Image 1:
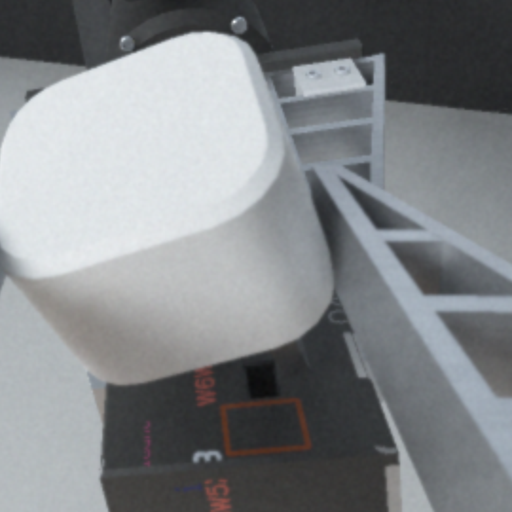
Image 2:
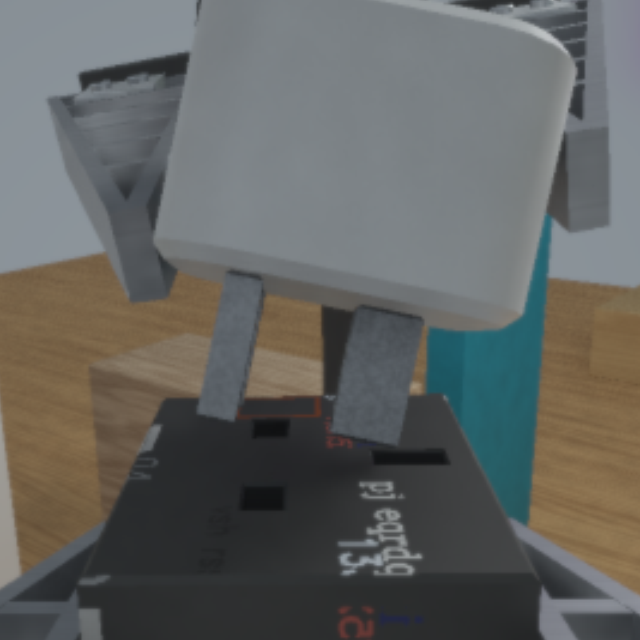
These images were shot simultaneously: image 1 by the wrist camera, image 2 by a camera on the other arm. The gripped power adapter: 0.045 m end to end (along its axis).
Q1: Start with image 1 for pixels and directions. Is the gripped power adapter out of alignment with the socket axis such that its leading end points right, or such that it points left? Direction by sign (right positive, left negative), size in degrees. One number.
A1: 13
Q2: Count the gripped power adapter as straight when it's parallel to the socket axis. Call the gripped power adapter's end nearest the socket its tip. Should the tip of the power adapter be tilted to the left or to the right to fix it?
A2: The tip should be tilted to the left.
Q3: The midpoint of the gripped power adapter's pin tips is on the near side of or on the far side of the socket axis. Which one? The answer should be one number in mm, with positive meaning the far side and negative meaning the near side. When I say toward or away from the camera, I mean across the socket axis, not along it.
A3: -0.2
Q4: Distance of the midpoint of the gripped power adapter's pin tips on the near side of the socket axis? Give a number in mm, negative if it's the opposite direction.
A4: 0.2
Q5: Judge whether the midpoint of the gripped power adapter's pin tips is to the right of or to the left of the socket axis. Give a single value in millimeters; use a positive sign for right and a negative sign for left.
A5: 5.4
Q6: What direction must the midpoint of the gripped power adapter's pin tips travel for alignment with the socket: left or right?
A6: left
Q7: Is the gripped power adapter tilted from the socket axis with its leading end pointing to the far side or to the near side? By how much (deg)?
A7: far side, 14°
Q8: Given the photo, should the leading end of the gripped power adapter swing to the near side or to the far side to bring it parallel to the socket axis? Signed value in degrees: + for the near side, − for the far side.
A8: 14
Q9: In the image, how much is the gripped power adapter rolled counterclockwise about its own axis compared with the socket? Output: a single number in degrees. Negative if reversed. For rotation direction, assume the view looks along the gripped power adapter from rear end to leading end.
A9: 0
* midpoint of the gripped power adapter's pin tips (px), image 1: (225, 314)
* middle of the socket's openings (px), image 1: (196, 335)
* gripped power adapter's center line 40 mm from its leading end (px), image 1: (135, 158)
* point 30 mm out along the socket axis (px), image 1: (170, 188)
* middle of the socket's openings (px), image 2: (346, 457)
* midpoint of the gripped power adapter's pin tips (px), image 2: (300, 428)
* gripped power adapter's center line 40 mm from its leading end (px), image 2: (370, 95)
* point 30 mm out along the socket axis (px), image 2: (345, 204)
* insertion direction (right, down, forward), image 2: [0.03, 0.96, 0.29]
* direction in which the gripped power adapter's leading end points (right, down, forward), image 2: [-0.20, 0.98, 0.05]
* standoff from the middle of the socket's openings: 3.8 mm
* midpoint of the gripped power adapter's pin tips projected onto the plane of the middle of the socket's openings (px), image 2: (300, 458)
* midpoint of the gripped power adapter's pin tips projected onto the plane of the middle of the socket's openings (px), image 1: (228, 332)
